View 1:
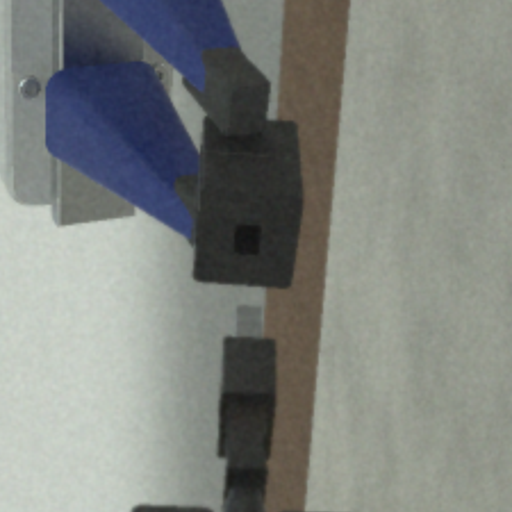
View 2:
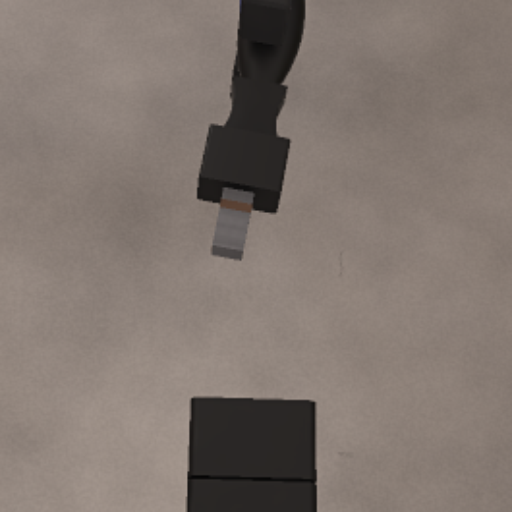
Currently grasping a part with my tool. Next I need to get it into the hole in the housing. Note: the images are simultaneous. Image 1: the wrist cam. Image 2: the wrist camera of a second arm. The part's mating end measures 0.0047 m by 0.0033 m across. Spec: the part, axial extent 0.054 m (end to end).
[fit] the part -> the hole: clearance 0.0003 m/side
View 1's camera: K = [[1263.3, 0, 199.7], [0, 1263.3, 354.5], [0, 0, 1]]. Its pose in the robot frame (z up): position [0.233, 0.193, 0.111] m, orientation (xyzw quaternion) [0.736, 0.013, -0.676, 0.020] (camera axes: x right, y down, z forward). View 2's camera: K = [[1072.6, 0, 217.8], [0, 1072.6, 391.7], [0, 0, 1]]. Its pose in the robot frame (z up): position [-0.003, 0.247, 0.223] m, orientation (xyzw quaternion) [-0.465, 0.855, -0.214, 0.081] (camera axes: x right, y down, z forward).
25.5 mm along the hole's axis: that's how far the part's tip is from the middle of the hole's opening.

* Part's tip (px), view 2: [226, 253]
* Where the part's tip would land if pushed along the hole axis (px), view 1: [246, 217]
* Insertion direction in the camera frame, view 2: [-0.03, 0.93, -0.36]
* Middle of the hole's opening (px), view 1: [247, 239]
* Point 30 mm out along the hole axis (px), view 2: [253, 229]
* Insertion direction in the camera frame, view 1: [0.02, -0.61, 0.79]
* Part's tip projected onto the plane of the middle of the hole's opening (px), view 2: [222, 415]

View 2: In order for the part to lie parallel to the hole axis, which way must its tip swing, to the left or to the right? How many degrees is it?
9° right

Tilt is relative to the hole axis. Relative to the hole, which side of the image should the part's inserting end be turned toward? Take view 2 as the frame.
Right

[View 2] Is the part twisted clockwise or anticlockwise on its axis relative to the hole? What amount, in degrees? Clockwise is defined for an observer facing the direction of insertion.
2° anticlockwise
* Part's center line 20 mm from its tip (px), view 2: [249, 139]

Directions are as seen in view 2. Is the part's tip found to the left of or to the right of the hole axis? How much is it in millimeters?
4 mm left

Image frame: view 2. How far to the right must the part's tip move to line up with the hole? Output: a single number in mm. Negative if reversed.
4
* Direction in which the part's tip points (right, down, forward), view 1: [0.04, -0.72, 0.69]
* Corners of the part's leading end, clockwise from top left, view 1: [236, 304], [261, 305], [259, 330], [235, 329]
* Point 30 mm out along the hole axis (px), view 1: [249, 361]
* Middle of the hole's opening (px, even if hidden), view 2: [250, 417]
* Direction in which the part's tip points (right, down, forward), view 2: [-0.18, 0.92, -0.35]
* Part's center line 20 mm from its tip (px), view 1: [245, 432]
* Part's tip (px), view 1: [248, 317]

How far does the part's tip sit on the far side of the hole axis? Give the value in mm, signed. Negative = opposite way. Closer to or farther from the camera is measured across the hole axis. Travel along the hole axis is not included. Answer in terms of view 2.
-1
